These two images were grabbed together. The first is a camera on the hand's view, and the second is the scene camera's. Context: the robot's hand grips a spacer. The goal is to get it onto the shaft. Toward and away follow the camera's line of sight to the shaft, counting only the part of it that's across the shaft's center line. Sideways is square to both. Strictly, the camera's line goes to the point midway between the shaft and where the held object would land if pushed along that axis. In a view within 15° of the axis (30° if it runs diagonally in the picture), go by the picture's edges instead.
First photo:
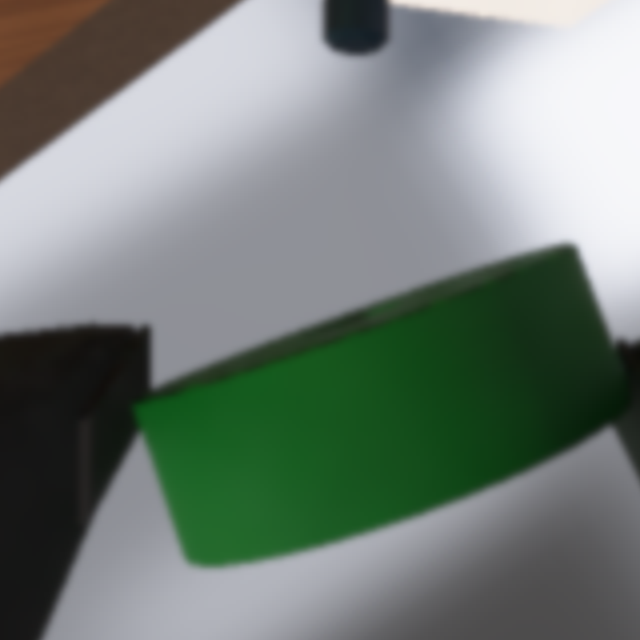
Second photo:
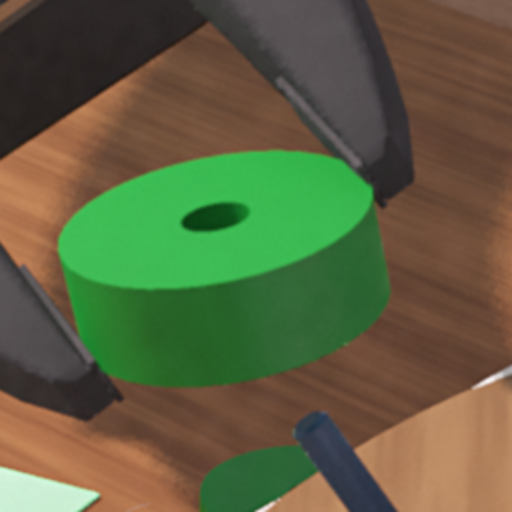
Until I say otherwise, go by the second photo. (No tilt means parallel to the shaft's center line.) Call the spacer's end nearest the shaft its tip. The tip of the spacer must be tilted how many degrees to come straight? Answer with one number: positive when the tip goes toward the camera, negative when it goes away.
+9.4°

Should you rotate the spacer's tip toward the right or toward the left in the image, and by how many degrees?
Toward the right, 21.5°

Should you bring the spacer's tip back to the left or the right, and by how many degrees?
The right, 21.5°

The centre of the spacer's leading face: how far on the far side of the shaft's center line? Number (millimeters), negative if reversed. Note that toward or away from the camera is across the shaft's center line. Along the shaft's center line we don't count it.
-11.5

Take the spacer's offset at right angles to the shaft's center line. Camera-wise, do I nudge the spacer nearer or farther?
farther

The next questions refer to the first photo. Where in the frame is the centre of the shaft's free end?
(355, 47)

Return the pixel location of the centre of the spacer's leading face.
(353, 318)

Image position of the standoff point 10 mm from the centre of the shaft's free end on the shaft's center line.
(351, 156)

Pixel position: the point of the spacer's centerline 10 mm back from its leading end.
(390, 421)

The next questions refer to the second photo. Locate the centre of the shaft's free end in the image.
(307, 420)

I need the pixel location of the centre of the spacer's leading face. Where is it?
(237, 314)

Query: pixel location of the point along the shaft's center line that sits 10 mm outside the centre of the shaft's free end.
(268, 367)

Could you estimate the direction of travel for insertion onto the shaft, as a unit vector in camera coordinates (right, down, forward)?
[0.51, 0.73, 0.45]

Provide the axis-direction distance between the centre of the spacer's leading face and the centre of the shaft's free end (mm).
22.7 mm

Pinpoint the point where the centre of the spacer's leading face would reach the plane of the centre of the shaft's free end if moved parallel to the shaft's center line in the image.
(327, 439)

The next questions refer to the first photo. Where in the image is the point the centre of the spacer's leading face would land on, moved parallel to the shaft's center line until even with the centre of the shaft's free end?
(360, 85)
